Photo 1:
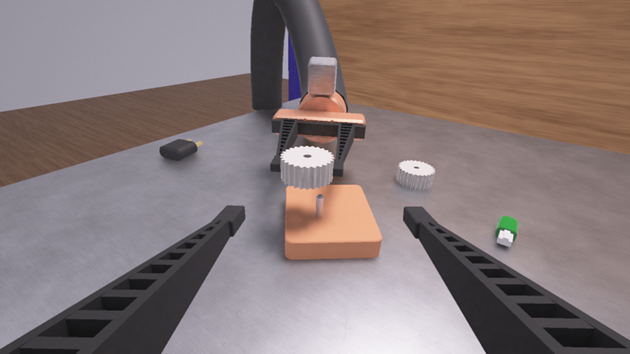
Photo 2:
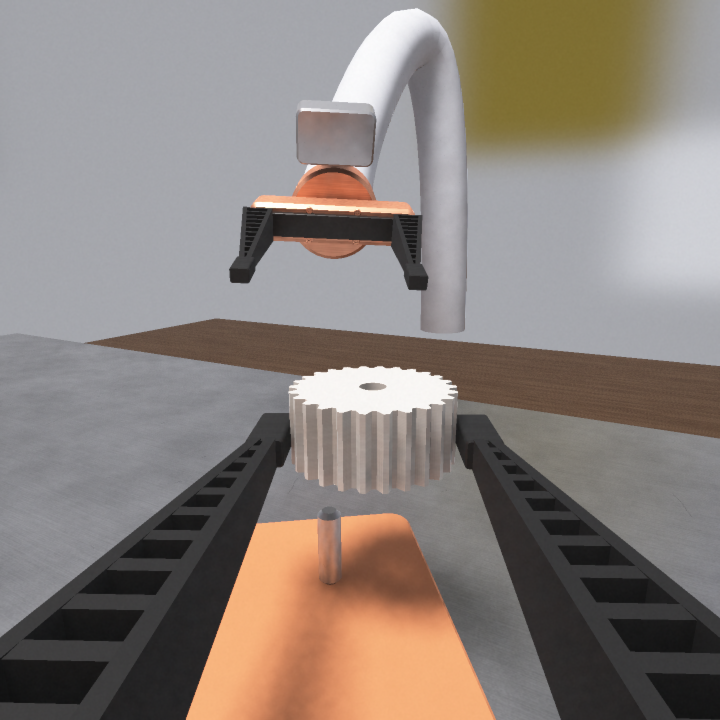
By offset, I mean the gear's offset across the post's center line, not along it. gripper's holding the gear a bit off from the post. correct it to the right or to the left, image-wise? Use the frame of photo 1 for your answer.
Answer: to the right

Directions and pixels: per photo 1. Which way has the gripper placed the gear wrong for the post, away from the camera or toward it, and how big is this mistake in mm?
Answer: Away from the camera, 1.4 mm.
